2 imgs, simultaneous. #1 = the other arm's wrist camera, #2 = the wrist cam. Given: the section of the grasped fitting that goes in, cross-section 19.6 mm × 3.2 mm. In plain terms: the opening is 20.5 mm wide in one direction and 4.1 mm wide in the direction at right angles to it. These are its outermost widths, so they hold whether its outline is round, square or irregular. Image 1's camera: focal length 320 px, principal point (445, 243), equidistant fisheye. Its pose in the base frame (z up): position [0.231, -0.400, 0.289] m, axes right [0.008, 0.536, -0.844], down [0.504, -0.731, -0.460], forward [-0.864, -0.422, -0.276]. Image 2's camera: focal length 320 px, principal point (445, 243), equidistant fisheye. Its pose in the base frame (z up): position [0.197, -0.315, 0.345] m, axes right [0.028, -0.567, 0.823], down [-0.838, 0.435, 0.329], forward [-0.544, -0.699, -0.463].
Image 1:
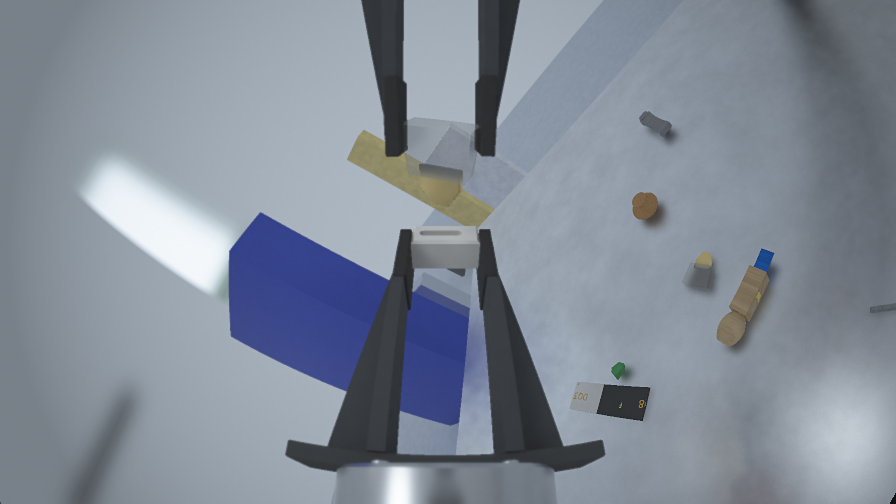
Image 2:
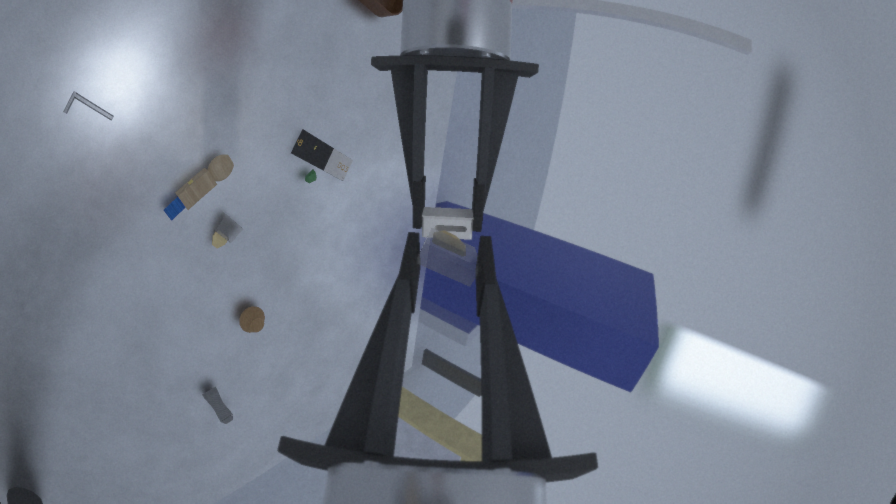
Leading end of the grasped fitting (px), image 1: (440, 204)
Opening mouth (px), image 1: (440, 232)
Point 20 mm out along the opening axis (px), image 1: (440, 195)
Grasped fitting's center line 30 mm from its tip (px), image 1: (440, 139)
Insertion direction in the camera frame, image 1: [0.00, 0.82, 0.57]
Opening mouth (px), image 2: (450, 228)
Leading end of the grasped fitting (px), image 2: (449, 234)
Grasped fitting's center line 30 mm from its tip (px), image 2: (448, 258)
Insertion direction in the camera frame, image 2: [0.03, -0.47, 0.88]
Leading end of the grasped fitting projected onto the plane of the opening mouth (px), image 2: (450, 221)
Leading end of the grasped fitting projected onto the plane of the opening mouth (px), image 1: (441, 239)
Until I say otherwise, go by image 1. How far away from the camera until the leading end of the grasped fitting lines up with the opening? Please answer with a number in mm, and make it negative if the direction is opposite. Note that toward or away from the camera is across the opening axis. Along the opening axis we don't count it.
5.2
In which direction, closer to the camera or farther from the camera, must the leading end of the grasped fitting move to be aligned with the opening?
Farther
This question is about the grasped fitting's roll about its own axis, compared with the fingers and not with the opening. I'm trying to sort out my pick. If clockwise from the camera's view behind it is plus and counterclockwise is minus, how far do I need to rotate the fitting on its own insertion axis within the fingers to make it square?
-23.9°
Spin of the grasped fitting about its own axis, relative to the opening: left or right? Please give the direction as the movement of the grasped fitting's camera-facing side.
Left
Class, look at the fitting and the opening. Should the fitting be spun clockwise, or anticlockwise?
anticlockwise
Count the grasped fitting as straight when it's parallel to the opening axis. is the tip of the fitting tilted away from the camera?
yes
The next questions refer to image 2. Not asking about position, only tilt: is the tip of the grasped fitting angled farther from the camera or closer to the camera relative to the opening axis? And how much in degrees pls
Farther, 2.4°
